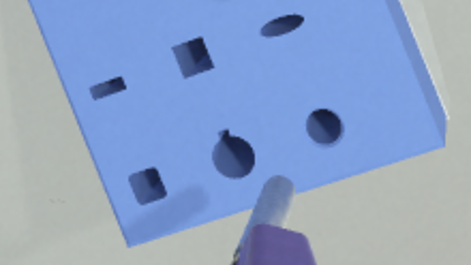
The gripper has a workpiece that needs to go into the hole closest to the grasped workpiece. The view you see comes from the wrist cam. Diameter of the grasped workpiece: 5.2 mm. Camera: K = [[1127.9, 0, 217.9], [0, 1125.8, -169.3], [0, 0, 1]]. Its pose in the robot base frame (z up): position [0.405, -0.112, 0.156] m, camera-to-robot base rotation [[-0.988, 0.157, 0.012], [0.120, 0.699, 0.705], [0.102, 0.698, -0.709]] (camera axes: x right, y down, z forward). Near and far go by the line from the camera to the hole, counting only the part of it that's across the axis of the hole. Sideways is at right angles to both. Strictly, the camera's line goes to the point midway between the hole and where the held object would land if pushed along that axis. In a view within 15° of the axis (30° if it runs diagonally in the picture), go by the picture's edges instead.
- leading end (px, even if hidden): (279, 191)
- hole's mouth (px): (323, 127)
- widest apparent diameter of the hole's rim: 37 px
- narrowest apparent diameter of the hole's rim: 34 px
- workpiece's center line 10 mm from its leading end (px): (271, 212)
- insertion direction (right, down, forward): [0.22, -0.08, 0.97]
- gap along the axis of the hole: 37.3 mm
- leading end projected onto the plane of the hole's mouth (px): (312, 113)
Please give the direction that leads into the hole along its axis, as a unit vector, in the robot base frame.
[-0.22, 0.66, -0.72]
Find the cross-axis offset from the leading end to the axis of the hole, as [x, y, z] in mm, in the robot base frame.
[-1.5, 1.8, 2.1]
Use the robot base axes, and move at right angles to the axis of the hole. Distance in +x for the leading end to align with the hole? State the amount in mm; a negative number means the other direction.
-1.5
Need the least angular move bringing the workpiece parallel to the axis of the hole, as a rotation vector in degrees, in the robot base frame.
[-4, 2, 3]
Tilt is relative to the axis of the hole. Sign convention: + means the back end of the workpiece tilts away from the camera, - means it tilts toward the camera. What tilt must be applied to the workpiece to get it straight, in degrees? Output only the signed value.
+5.2
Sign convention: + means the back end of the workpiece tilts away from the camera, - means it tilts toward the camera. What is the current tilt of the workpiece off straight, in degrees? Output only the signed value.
-5.2
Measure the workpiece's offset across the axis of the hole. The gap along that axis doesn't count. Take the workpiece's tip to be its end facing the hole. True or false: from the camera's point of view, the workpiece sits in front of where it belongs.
True
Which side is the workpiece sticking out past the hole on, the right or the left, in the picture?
left
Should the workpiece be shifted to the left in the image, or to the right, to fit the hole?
It should be shifted to the right.
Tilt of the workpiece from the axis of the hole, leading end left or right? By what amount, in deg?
left, 0.8°
